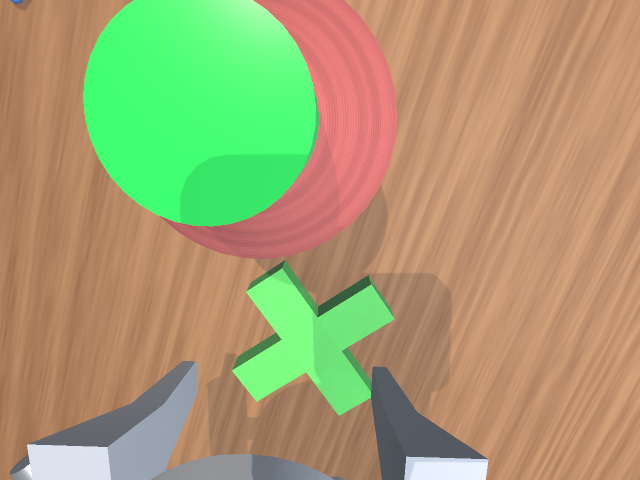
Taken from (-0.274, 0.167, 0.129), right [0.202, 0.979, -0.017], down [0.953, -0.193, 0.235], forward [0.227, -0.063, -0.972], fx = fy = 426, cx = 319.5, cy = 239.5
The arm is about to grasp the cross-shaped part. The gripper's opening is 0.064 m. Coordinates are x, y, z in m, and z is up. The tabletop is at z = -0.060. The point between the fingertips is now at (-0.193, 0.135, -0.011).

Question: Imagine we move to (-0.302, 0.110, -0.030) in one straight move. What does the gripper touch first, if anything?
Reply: The bottle

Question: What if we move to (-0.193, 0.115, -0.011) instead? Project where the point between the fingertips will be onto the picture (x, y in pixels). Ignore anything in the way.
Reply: (233, 387)

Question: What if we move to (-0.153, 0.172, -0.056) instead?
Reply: (387, 385)

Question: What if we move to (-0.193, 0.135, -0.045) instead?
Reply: (291, 336)
